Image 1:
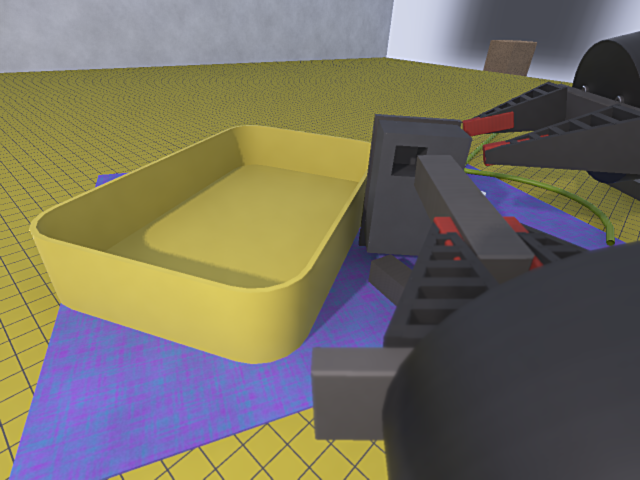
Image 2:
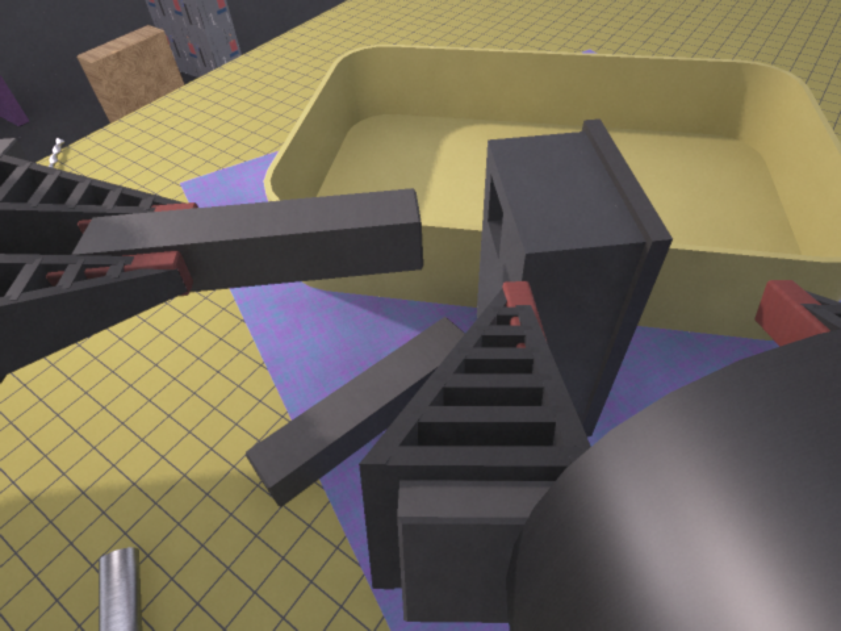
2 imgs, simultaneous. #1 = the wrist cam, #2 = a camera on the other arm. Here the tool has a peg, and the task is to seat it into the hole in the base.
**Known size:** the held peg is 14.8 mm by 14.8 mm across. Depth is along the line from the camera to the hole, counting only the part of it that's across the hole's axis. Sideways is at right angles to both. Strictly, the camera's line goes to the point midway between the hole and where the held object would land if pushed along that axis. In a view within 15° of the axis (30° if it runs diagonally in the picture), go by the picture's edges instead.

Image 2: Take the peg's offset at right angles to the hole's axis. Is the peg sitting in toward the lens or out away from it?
in

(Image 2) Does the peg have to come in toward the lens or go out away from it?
out

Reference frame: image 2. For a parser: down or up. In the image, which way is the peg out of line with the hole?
down

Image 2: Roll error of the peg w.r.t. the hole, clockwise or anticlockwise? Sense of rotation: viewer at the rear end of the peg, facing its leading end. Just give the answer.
Anticlockwise
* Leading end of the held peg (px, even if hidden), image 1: (431, 170)
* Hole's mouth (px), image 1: (409, 161)
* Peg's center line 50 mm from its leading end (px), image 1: (464, 222)
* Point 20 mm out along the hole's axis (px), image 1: (416, 176)
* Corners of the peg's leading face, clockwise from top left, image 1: (418, 156), (448, 155), (443, 183), (415, 183)
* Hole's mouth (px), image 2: (494, 217)
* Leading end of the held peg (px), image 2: (420, 228)
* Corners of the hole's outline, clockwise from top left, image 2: (491, 173), (503, 212), (498, 260), (487, 221)
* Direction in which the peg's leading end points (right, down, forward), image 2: [0.99, -0.10, 0.04]
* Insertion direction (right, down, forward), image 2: [0.99, -0.10, 0.04]
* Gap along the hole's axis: 20.8 mm
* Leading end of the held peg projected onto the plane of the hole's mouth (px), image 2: (500, 221)
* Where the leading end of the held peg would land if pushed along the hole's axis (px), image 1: (422, 155)

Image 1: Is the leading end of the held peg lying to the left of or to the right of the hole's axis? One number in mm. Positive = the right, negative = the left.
7.1

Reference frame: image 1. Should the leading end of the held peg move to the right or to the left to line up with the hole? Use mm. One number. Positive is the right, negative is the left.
-7.1
